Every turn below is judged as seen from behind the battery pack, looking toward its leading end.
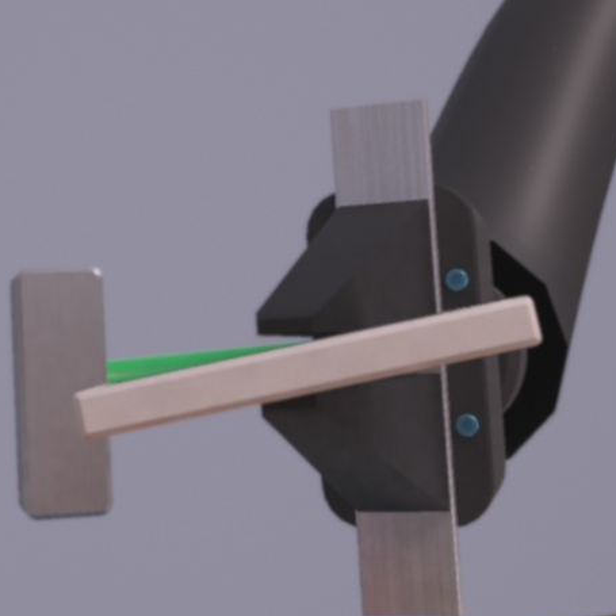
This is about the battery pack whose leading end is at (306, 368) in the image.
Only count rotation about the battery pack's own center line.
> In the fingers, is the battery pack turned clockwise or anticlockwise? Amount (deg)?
clockwise, 9°
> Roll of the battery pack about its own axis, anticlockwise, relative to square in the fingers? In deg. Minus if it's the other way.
-9
